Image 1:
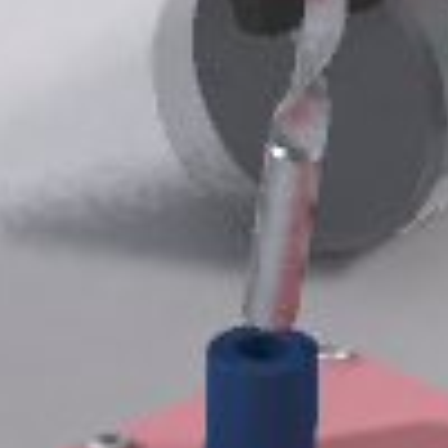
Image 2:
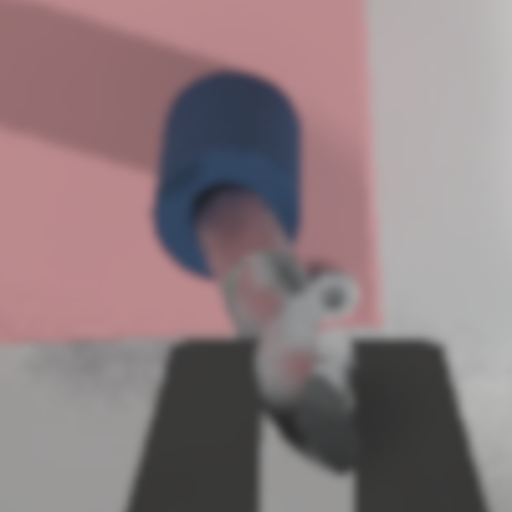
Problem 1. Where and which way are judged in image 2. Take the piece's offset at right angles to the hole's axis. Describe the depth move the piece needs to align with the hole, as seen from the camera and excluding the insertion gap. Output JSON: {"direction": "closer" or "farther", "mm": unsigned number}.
{"direction": "farther", "mm": 2.3}

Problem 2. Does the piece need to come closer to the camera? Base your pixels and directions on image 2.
No.

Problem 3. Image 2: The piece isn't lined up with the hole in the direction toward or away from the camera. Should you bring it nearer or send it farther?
Farther

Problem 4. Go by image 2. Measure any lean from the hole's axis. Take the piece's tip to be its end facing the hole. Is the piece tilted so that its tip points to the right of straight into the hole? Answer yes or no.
no

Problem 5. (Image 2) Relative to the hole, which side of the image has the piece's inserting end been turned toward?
Left

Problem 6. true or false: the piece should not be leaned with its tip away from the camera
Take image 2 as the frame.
true

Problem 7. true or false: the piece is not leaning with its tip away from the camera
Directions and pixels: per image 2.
false

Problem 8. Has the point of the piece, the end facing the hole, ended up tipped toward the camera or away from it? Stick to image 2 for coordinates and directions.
Away from it

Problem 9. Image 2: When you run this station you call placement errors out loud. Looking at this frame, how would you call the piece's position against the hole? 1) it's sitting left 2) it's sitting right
2

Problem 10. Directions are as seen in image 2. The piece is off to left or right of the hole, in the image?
Right
